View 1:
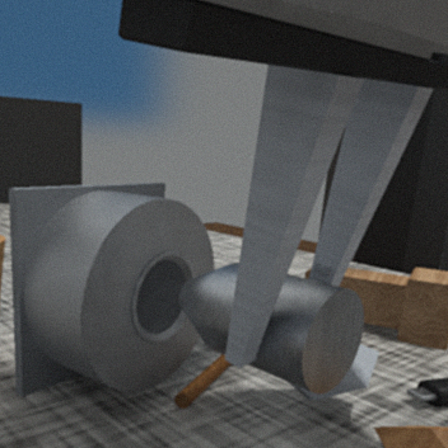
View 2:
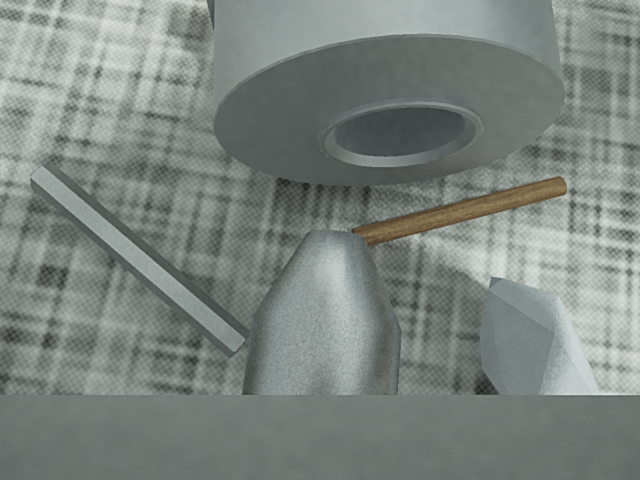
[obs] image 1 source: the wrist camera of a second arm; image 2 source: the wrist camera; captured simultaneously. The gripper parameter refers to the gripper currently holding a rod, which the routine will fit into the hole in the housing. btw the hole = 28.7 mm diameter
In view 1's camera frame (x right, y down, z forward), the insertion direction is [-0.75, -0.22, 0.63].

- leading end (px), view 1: [191, 294]
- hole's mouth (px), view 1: [166, 298]
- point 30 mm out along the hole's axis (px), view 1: [234, 318]
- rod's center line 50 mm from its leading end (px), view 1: [332, 341]
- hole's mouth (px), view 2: [398, 141]
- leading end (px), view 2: [335, 237]
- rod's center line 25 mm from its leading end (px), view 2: [321, 372]
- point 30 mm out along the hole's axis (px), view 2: [407, 276]
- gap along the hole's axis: 23 mm
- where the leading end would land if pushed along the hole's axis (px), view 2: [331, 122]
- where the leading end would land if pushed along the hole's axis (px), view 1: [138, 280]

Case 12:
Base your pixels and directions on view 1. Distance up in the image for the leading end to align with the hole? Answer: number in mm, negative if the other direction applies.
-4

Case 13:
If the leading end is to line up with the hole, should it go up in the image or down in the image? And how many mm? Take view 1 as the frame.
down, 4 mm

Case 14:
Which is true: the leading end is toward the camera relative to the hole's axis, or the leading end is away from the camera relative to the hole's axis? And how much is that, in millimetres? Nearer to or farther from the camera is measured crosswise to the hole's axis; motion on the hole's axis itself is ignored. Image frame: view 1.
toward, 18 mm

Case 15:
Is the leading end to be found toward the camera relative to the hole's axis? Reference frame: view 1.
yes

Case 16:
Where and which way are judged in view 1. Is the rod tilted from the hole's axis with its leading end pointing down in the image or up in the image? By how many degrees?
up, 2 degrees

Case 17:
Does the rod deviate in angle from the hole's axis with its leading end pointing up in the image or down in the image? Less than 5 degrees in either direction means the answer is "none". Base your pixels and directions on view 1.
none

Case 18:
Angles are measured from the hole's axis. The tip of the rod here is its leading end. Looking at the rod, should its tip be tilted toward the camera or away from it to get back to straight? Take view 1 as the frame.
toward

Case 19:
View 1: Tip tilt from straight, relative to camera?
8° away from the camera.
